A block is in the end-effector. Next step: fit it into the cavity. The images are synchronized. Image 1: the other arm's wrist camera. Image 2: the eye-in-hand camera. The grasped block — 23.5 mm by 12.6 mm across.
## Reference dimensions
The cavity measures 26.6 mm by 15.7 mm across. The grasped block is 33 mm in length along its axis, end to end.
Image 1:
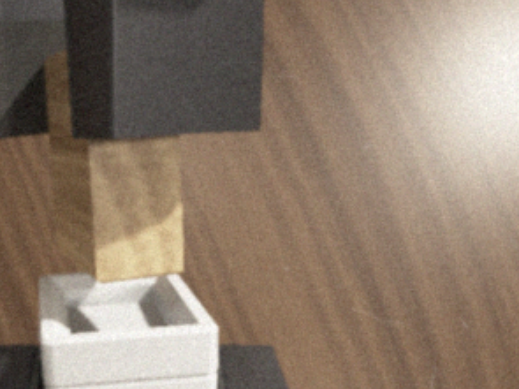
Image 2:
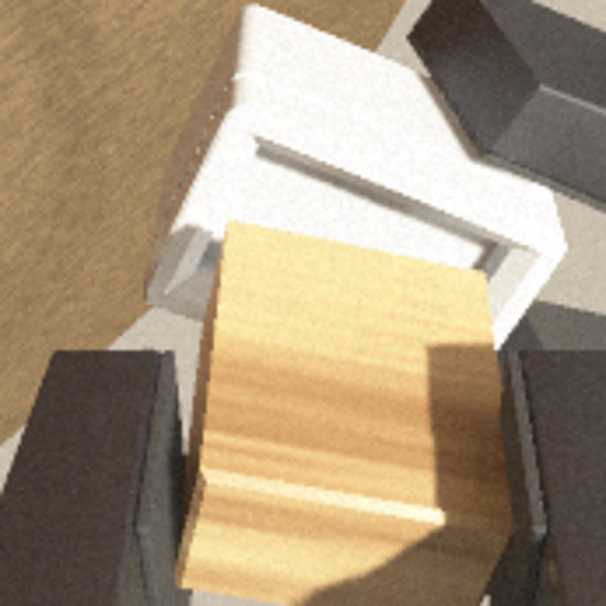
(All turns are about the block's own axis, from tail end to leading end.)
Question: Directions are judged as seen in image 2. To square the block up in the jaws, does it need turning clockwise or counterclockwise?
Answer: counterclockwise
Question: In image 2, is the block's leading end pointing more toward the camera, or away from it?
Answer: away
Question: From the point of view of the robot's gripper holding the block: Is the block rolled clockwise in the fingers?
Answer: yes
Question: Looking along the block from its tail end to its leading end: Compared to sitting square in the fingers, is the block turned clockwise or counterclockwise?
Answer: clockwise
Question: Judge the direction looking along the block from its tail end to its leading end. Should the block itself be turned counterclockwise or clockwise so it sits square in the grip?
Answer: counterclockwise
